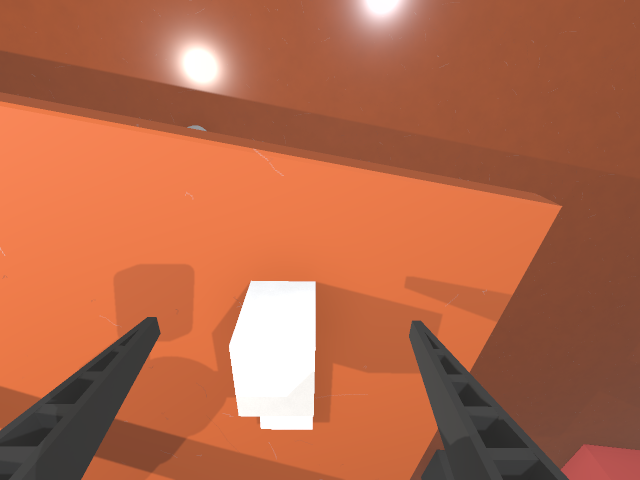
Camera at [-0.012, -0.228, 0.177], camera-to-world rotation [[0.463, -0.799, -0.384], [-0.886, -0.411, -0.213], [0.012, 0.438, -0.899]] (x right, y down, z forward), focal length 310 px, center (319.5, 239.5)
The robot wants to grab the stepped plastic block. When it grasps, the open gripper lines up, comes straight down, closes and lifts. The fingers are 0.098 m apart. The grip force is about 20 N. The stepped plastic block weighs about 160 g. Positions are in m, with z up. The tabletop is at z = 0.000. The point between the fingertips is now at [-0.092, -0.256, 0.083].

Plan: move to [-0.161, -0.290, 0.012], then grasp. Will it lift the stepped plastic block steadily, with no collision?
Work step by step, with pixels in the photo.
Open fingertips: [227, 341] and [366, 343]
Their height above the table: 0.012 m
Way in: clear.
The fingers overlap it by 0.047 m from their tips.
Width at the pads: 0.043 m
Once gripped, the pads press on it head-on.
Weight: about 160 g
Center of mass: [281, 355], 0.001 m horizontally from the middle of where it's gripped
The pads can hold that.
Answer: Yes.

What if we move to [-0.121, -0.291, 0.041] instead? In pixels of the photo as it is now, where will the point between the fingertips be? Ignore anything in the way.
[327, 332]

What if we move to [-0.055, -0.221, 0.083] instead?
[236, 209]
